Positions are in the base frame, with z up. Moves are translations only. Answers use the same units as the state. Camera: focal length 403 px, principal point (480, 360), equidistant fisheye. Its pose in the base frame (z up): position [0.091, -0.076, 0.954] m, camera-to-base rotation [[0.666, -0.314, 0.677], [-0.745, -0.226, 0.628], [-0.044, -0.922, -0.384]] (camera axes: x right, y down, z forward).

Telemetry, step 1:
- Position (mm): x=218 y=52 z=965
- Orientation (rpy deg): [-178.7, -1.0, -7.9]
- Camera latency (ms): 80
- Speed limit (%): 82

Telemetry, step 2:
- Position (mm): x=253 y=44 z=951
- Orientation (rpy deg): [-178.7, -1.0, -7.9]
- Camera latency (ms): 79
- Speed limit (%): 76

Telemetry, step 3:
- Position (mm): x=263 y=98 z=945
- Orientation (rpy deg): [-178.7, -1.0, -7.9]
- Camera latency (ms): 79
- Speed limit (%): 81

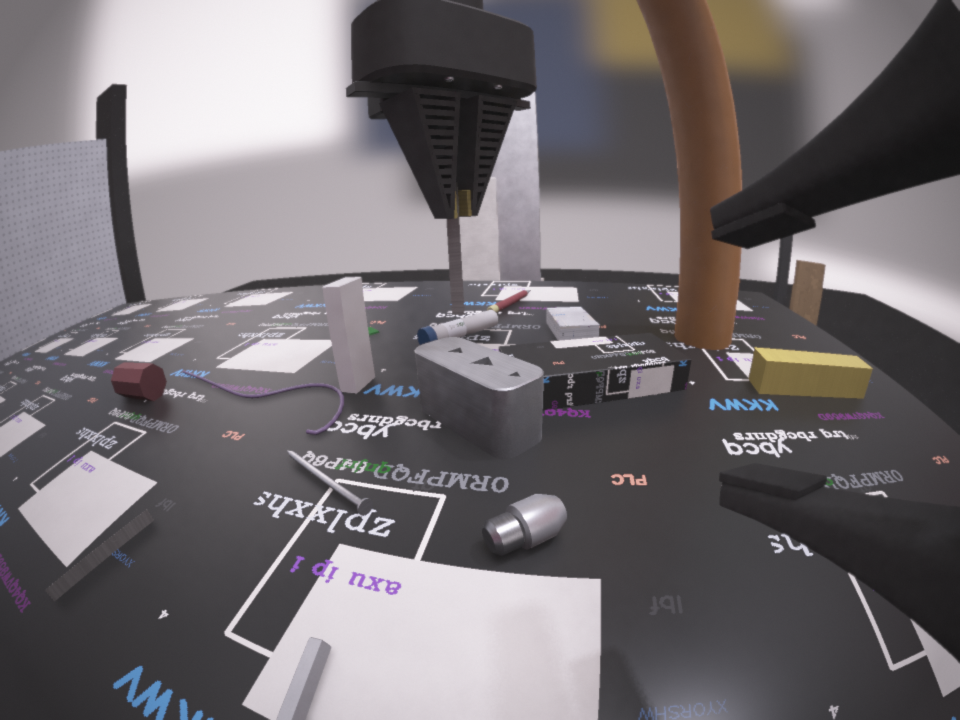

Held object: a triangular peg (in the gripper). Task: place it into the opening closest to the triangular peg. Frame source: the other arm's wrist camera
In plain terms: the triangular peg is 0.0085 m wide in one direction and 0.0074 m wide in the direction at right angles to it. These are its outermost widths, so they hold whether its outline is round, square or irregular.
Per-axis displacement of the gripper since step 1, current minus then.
x=45 y=46 z=-20

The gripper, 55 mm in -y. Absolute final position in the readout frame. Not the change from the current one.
x=263 y=43 z=945
